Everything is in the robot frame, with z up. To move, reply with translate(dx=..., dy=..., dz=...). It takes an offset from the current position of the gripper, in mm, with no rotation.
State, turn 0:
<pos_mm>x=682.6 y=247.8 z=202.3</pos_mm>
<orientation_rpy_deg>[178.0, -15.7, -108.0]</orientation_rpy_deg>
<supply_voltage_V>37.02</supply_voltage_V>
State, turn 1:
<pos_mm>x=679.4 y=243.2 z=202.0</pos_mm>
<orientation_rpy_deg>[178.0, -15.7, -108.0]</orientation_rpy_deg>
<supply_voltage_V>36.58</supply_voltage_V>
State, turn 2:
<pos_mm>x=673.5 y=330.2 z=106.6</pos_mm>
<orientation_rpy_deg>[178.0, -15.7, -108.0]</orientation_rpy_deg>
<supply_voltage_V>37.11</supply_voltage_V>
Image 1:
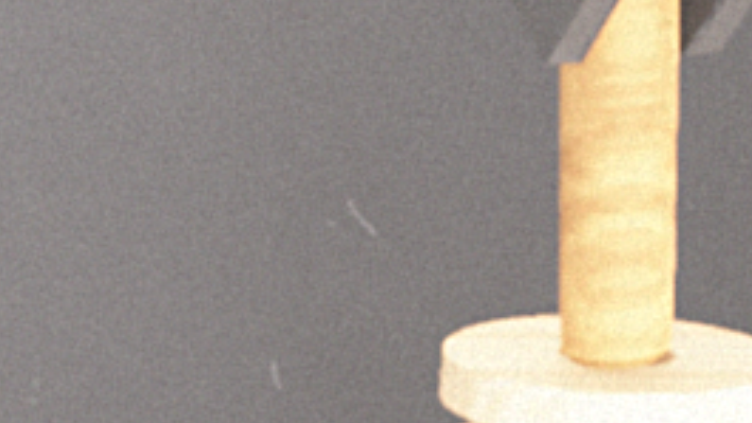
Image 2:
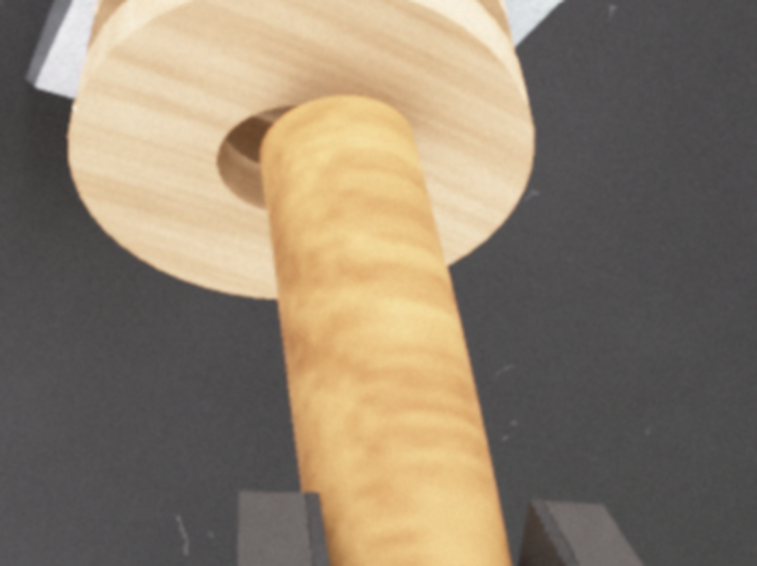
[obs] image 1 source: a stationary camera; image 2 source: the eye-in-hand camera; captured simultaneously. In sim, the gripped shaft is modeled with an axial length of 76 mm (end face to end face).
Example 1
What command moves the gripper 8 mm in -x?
translate(dx=-8.0, dy=0.0, dz=0.0)
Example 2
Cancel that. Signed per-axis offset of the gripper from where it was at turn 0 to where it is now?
x=-9.1 y=82.4 z=-95.7
